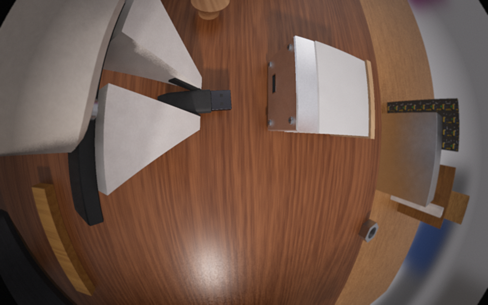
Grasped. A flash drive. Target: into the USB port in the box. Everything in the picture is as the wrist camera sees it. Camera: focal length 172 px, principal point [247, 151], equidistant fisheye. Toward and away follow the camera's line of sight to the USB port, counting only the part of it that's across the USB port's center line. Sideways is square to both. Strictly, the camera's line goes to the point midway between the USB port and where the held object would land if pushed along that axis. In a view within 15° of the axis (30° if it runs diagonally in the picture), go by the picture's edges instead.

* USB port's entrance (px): [273, 83]
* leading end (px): [230, 100]
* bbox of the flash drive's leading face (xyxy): [229, 89, 231, 110]
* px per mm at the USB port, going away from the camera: 0.6
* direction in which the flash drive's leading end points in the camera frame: [0.96, -0.09, 0.25]
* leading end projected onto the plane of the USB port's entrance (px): [274, 103]
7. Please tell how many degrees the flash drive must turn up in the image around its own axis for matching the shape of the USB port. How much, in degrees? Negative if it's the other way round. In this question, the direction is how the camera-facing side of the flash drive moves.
-4
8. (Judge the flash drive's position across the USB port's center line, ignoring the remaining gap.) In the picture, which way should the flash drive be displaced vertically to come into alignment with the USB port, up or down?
Up
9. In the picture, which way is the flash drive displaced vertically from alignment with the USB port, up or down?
Down
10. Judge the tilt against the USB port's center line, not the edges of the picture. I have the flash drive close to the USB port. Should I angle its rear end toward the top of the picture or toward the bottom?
Top
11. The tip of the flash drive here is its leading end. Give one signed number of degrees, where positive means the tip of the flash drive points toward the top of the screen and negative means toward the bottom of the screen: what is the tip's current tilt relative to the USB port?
5
